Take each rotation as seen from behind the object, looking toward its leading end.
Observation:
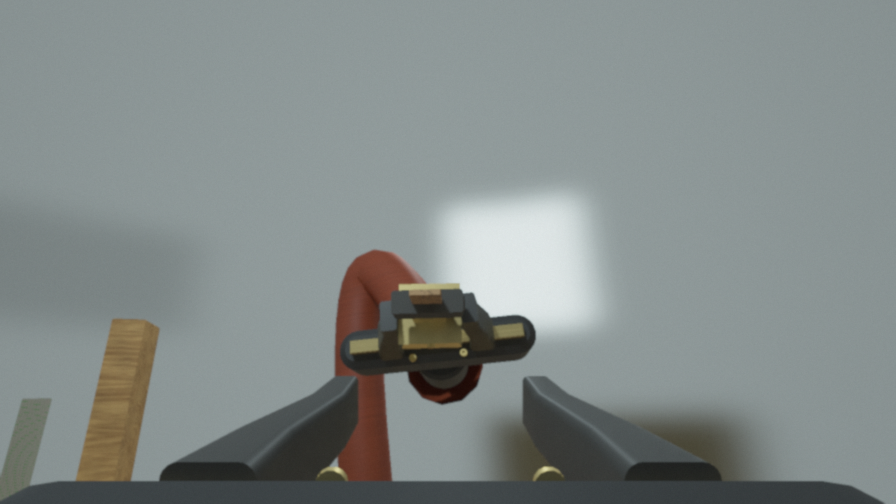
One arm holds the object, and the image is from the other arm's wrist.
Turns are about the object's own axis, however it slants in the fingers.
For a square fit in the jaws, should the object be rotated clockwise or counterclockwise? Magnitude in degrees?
clockwise, 4 deg
